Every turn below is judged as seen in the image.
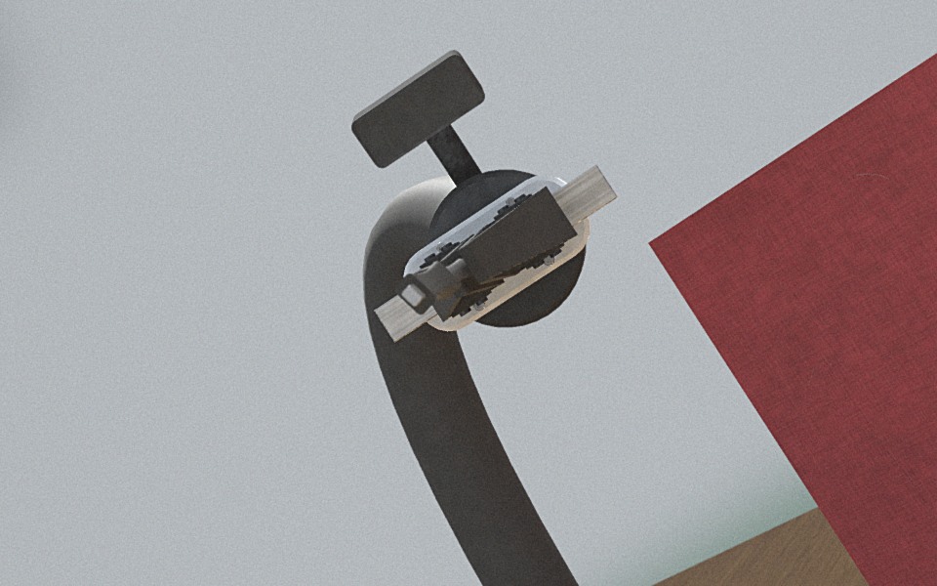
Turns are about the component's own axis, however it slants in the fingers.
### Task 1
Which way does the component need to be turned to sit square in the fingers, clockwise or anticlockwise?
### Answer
Clockwise
